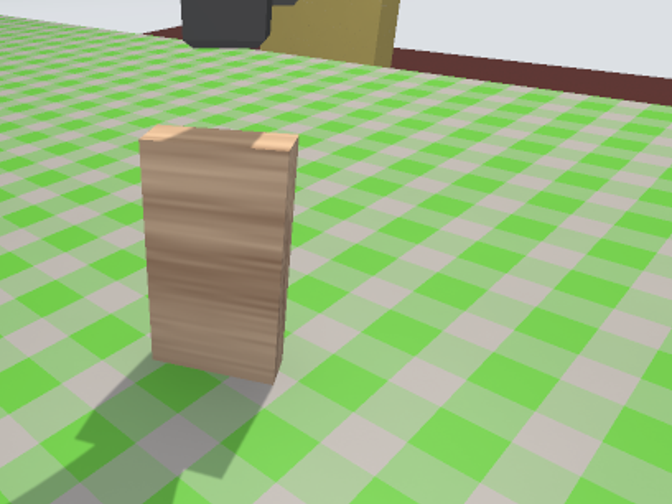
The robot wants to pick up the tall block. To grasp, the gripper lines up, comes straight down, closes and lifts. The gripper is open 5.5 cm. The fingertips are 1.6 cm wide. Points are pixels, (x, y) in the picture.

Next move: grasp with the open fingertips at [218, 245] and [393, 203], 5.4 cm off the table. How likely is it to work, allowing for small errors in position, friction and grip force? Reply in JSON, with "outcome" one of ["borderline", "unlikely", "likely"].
{"outcome": "unlikely"}
